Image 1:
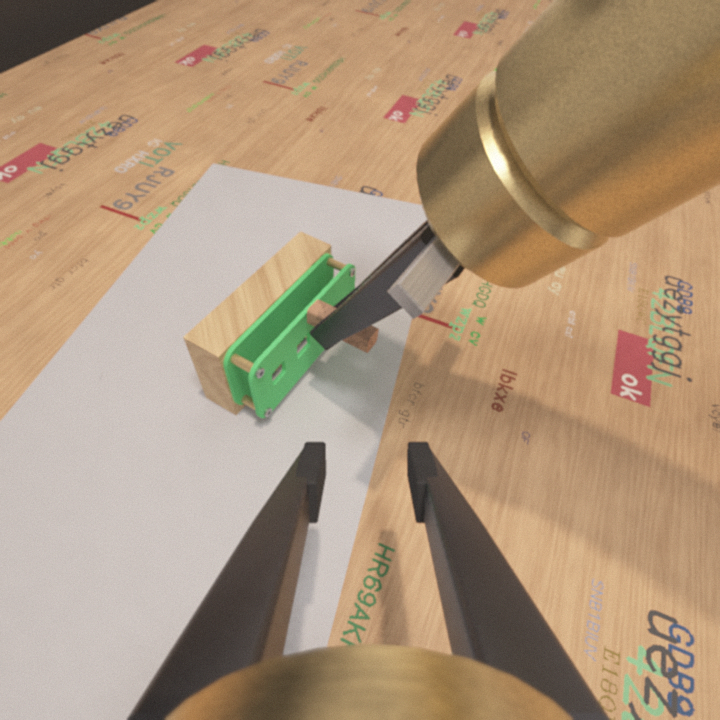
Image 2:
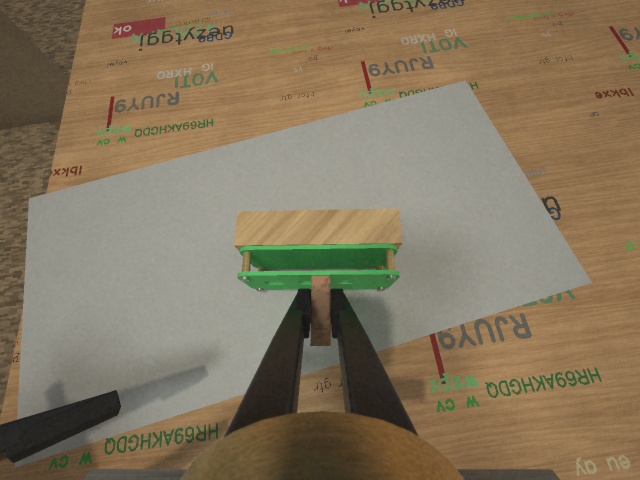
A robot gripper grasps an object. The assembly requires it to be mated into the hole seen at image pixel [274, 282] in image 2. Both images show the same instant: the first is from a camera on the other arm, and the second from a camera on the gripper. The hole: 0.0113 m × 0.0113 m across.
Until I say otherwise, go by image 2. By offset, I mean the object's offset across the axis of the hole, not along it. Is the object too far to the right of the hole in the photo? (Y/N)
Y
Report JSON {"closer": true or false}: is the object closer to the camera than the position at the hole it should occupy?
{"closer": true}
